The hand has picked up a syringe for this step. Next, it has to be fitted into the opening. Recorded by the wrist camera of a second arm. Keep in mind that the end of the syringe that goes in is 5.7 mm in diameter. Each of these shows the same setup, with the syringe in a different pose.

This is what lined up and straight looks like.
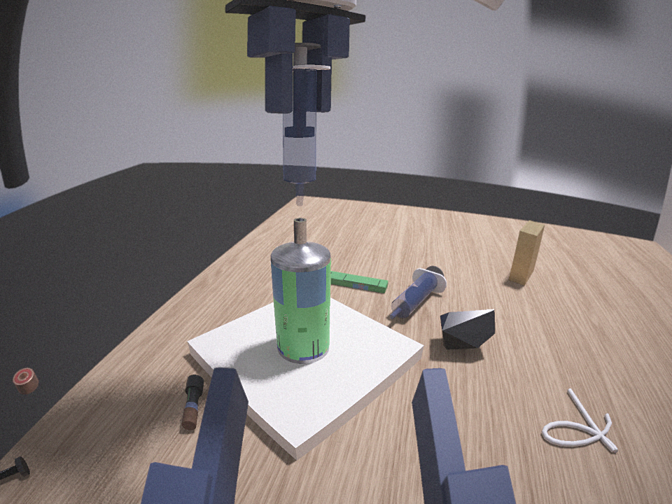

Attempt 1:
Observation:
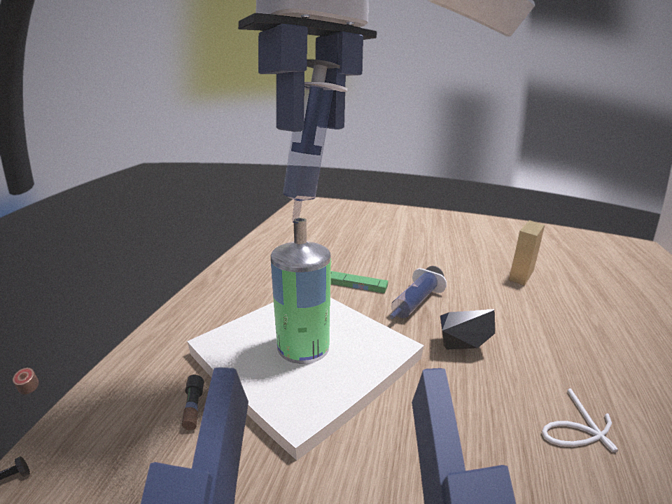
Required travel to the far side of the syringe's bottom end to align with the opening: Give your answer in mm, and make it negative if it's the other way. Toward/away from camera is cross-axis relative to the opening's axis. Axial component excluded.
6.5
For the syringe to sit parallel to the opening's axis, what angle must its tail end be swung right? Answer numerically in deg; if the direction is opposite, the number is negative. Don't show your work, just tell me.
-9
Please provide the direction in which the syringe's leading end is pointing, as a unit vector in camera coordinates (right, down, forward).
[-0.17, 0.94, 0.31]
